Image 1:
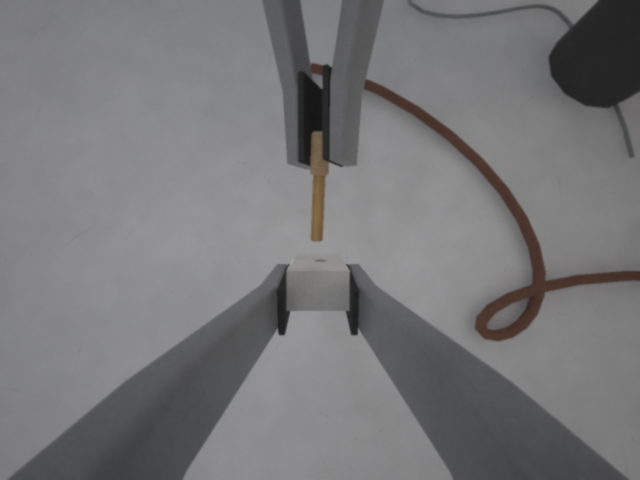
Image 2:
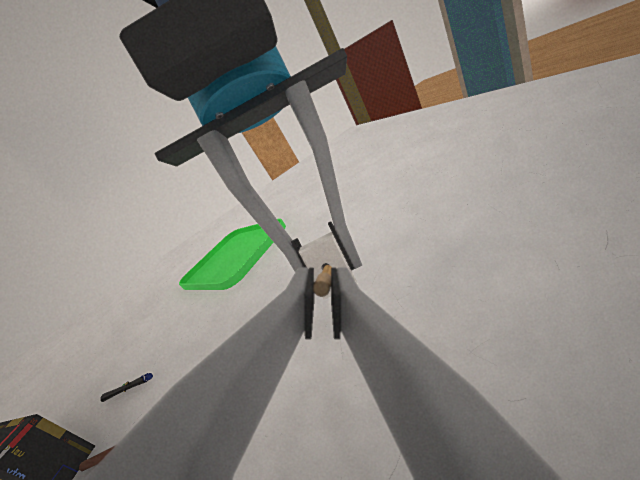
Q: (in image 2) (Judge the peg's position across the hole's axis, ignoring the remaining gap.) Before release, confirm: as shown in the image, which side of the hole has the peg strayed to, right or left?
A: Right
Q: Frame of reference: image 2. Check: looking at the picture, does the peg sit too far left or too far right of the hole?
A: Too far right
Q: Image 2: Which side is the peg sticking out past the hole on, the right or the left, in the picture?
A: right
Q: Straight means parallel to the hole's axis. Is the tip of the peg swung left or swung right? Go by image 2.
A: It's swung right.
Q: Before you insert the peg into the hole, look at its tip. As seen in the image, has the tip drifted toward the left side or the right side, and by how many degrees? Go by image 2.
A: The right side, 5 degrees
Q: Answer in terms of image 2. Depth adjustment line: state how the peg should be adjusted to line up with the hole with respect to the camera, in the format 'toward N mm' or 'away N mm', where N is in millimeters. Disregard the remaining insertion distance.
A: away 1 mm
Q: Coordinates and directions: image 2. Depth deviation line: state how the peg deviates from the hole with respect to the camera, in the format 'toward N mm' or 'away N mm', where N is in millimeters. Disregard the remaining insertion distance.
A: toward 1 mm
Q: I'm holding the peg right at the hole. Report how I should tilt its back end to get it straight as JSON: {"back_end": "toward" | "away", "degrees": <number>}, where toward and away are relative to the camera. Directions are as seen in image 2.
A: {"back_end": "away", "degrees": 5}
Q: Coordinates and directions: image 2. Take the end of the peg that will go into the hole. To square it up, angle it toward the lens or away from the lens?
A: Toward the lens
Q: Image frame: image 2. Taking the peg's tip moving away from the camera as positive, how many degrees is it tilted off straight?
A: 5°
